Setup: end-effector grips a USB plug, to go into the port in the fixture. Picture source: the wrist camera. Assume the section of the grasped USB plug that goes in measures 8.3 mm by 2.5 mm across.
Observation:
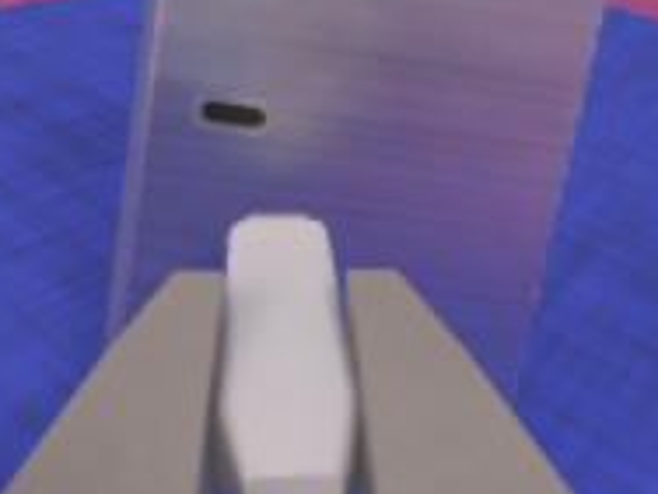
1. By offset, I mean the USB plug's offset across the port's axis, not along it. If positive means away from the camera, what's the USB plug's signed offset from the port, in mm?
+10.3 mm
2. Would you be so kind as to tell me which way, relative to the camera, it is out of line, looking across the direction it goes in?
Away from the camera
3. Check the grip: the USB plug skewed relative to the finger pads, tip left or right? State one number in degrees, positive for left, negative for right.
+2
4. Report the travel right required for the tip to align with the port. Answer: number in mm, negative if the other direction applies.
-6.6
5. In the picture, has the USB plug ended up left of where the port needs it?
No
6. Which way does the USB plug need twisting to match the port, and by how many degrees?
Clockwise, 9°
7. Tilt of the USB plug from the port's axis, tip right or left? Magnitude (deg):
Left, 1°
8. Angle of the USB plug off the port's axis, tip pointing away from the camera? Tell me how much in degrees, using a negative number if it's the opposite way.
+9
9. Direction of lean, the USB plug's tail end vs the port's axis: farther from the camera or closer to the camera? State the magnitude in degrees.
Closer, 9°
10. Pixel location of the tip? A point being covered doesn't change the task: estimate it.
[276, 224]
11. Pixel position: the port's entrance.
[233, 114]
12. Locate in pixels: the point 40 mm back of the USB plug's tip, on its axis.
[289, 438]
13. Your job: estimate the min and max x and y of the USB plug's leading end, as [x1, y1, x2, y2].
[243, 213, 309, 234]
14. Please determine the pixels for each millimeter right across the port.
7.6
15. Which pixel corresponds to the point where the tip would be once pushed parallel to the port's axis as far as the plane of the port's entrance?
[277, 188]
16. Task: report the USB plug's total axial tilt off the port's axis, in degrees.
10°
